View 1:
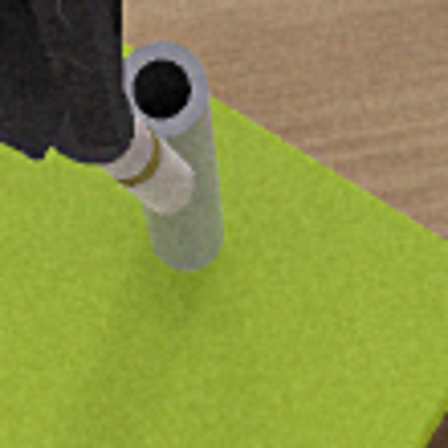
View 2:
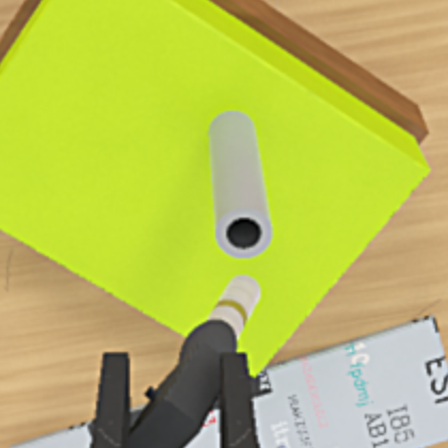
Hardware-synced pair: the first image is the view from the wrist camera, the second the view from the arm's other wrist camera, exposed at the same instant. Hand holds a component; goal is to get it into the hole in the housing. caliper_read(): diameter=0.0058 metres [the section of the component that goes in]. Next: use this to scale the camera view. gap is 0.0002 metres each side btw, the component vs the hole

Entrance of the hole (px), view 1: (161,89)
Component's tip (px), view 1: (170,186)
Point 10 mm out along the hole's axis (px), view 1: (154,47)
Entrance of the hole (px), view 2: (243,233)
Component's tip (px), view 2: (245,288)
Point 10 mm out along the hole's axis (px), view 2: (247,262)
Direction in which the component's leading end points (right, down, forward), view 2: [0.32, -0.36, 0.87]
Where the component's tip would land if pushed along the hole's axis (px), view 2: (245,285)
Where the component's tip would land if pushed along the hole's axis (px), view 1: (171,190)
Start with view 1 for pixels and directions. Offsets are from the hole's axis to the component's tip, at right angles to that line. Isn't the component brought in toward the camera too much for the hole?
Yes
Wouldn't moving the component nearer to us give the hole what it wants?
No
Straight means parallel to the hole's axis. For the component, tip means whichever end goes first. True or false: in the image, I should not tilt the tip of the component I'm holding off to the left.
False
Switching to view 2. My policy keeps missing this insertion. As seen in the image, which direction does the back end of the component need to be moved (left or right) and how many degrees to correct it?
Right, 19 degrees
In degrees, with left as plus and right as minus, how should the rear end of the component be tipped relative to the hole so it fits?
-19°
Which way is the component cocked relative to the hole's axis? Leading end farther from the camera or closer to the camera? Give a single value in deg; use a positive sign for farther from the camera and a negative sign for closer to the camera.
3
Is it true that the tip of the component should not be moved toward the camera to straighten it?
No
